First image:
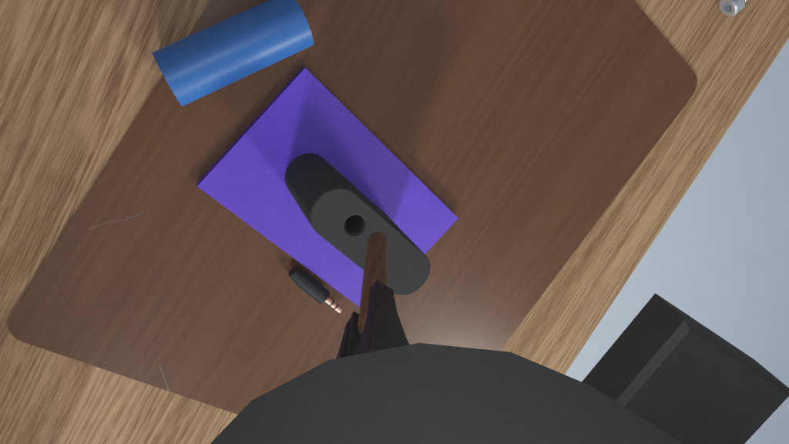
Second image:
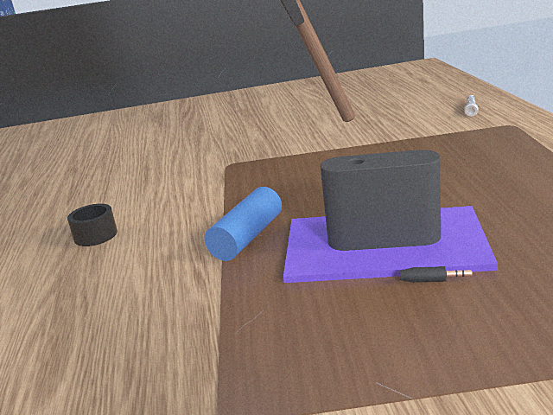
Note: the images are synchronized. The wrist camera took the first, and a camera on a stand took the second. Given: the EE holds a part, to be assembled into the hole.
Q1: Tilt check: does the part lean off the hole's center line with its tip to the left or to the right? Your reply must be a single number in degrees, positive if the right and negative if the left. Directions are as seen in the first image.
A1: 20
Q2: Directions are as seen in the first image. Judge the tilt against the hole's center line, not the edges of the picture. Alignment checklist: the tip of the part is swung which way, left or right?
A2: right
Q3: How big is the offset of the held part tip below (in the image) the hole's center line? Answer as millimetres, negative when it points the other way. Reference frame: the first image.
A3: -3.3
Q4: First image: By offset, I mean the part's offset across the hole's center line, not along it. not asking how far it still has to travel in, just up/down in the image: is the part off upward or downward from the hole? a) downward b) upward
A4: b
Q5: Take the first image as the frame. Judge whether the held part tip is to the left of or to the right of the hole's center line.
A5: right
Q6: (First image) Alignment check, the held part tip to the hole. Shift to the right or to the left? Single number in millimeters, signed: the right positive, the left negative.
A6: -1.1
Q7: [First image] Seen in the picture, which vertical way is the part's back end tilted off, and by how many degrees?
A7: Up, 8°
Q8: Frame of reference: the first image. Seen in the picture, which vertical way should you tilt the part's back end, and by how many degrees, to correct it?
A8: Down, 8°
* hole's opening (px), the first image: (355, 225)
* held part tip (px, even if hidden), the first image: (377, 241)
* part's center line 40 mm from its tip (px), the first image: (375, 277)
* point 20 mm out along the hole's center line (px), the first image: (370, 244)
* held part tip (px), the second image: (349, 118)
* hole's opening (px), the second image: (355, 161)
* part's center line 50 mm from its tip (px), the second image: (312, 42)
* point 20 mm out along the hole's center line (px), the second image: (353, 128)
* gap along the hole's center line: 25.0 mm
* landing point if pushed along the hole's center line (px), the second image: (352, 159)
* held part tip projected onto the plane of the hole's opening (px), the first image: (357, 217)
